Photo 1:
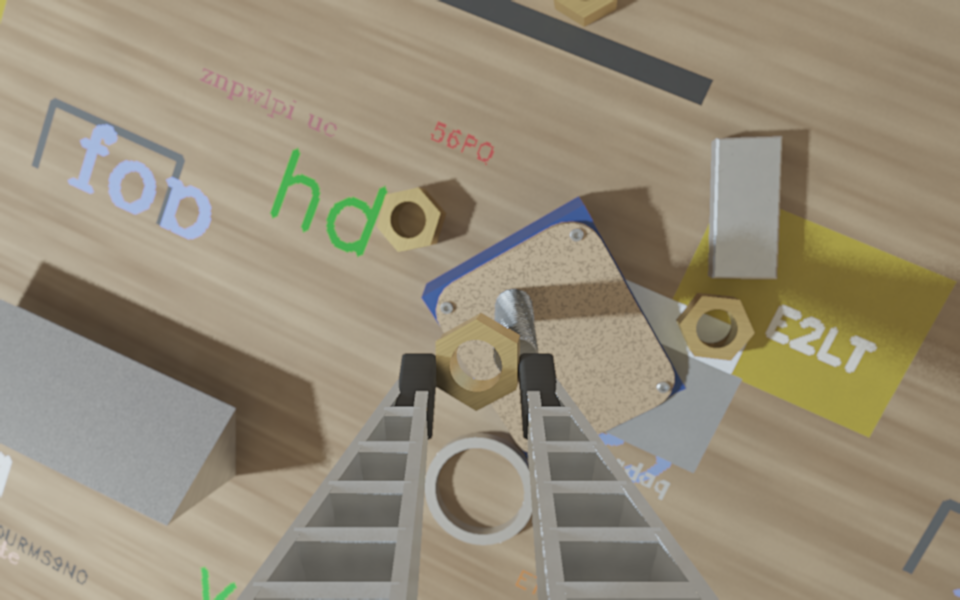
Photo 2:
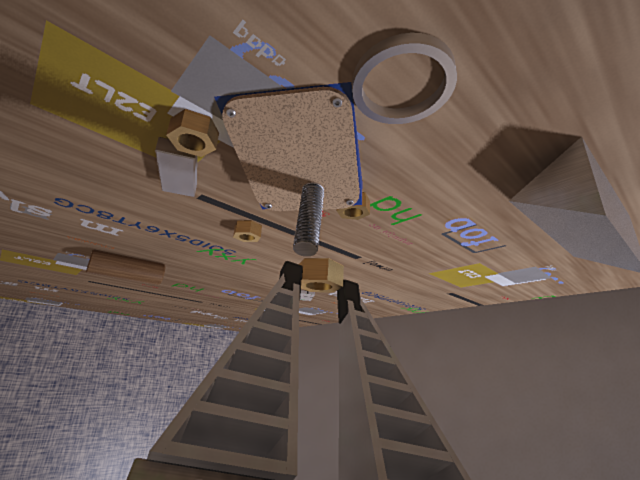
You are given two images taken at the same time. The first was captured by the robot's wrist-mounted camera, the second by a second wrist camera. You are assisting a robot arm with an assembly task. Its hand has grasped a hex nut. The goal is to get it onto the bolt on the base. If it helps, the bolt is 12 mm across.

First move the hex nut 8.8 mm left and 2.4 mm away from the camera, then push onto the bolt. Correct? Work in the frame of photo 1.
No. That move goes the wrong way. Tilt the hex nut's tail end 6° right and 11° away from the camera, pivoting on its leading end. Shift the hex nut 8.8 mm right and 2.4 mm away from the camera. Then push it straight on.
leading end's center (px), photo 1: (481,355)
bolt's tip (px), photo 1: (516,358)
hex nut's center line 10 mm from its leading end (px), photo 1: (476,365)
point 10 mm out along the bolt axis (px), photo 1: (516,375)
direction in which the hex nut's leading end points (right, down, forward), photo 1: [0.13, -0.13, 0.98]
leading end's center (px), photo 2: (320,265)
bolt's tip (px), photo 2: (305,250)
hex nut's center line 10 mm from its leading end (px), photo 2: (318,285)
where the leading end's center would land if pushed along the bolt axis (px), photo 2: (320,257)
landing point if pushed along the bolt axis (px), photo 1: (481,349)
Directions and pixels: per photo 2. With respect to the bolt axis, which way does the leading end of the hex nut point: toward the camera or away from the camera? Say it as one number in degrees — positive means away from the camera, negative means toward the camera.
-12
